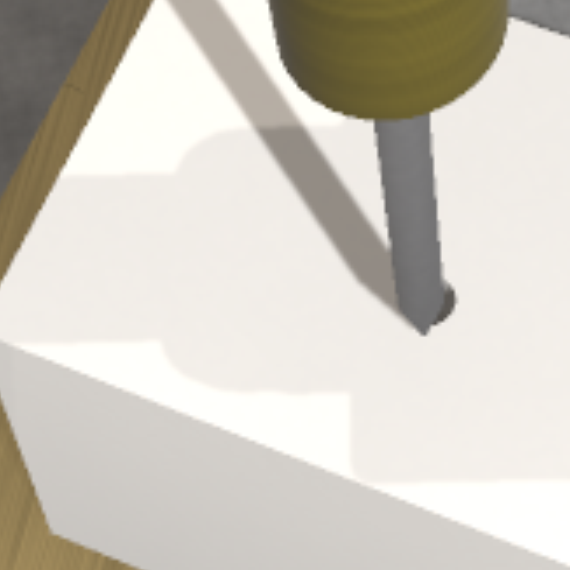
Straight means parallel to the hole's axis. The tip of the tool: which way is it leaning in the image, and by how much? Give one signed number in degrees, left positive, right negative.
-5°
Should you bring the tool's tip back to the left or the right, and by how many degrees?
The left, 5°
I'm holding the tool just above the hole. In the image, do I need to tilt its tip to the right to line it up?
No
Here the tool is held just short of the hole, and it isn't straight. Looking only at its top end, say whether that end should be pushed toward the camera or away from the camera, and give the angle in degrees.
Away from the camera, 2°
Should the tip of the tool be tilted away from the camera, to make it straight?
No
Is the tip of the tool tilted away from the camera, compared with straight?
Yes
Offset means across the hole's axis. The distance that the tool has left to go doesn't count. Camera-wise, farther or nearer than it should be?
Nearer
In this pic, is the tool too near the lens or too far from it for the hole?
Too near
